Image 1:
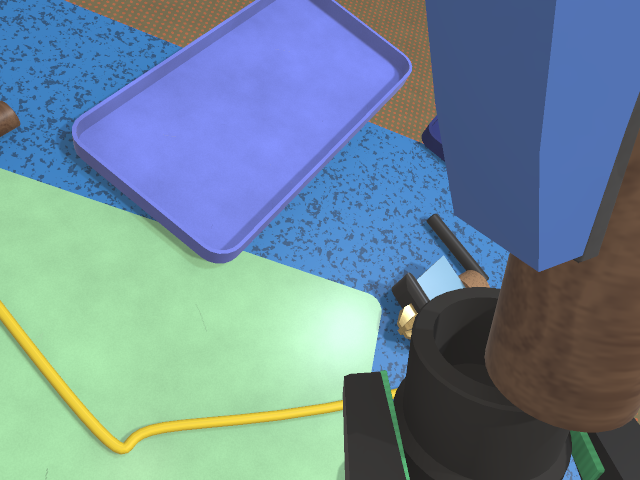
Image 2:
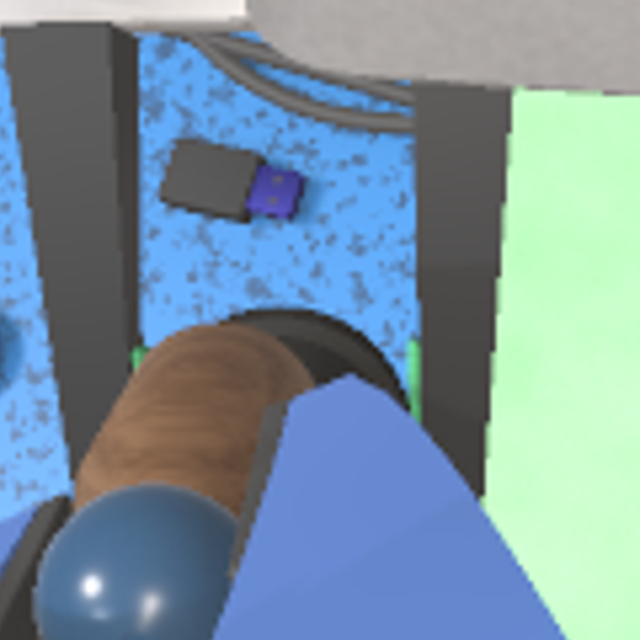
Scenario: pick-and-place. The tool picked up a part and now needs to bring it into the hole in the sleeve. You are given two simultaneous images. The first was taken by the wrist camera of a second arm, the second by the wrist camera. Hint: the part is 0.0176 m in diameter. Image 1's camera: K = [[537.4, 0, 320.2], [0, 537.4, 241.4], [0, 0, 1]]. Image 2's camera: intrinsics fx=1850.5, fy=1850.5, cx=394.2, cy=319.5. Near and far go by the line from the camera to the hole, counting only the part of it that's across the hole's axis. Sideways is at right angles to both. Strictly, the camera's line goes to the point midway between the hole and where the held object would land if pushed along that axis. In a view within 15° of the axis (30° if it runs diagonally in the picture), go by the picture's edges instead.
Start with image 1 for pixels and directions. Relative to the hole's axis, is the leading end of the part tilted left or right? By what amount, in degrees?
0.3° left
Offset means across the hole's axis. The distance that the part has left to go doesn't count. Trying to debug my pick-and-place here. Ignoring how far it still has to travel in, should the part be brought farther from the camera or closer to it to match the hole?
Farther
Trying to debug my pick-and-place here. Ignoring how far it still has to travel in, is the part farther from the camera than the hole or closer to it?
Closer
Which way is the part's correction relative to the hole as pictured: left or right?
Left
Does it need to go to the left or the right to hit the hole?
left
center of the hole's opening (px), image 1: [499, 339]
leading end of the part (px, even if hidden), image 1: [558, 374]
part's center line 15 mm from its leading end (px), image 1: [595, 273]
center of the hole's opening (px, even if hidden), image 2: [267, 500]
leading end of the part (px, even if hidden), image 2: [223, 414]
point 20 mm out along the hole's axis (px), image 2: [248, 580]
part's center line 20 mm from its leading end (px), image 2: [195, 489]
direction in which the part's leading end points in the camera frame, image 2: [0.02, -0.25, 0.97]
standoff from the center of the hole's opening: 2.8 mm
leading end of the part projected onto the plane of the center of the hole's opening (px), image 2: [226, 406]
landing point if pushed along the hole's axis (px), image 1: [553, 389]
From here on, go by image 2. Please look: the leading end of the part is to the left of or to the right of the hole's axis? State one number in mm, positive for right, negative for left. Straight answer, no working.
-6.0
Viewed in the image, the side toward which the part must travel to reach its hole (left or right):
Right
